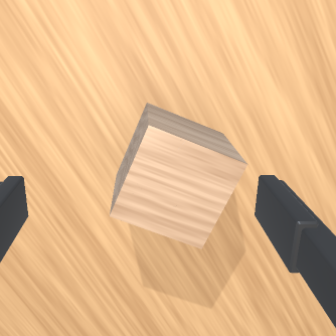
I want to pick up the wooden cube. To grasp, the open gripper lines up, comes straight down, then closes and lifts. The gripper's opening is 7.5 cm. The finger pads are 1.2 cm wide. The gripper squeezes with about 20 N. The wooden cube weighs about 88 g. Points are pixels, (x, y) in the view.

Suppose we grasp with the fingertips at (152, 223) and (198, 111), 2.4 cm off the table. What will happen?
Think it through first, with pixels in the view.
Way in: clear.
The fingers overlap it by 2.9 cm from their tips.
Width at the pads: 5.3 cm
Once gripped, the pads press on it head-on.
Weight: about 88 g
Center of mass: (172, 170), 0.2 cm horizontally from the middle of where it's gripped
The pads can hold that.
Answer: It's held firmly, and lifts cleanly.
